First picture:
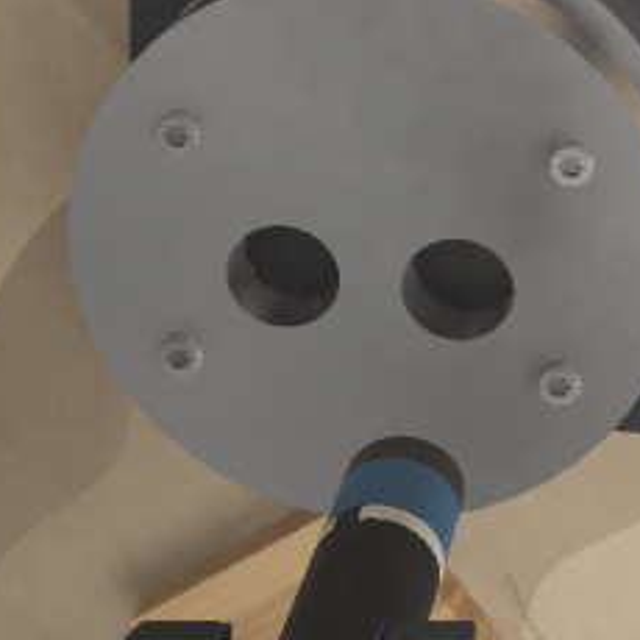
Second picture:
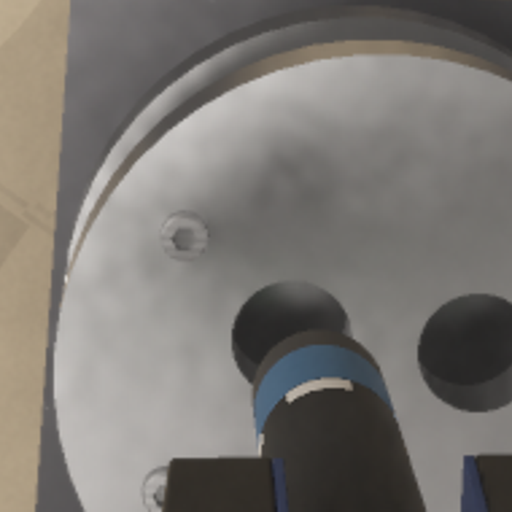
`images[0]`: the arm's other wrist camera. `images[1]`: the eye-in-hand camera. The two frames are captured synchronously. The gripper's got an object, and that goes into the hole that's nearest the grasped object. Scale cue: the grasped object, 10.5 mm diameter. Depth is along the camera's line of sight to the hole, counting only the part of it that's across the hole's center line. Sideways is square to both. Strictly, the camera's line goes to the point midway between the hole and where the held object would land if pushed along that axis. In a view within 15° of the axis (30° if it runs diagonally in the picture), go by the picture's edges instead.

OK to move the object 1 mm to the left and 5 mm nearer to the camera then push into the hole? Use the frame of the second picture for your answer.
No. That move goes the wrong way. Move the object 1 mm to the left and 5 mm further from the camera. Then slide it straight in.
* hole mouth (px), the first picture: (457, 289)
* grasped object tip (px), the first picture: (405, 485)
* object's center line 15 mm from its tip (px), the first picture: (362, 608)
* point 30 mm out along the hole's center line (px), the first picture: (386, 479)
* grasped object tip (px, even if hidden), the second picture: (318, 393)
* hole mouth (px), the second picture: (291, 340)
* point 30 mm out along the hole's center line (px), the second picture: (324, 511)
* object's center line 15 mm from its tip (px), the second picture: (339, 487)
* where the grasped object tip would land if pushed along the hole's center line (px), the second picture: (294, 280)
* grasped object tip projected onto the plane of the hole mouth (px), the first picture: (457, 340)
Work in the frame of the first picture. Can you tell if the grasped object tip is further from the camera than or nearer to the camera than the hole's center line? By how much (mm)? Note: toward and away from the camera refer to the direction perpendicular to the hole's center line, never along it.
further, 5 mm
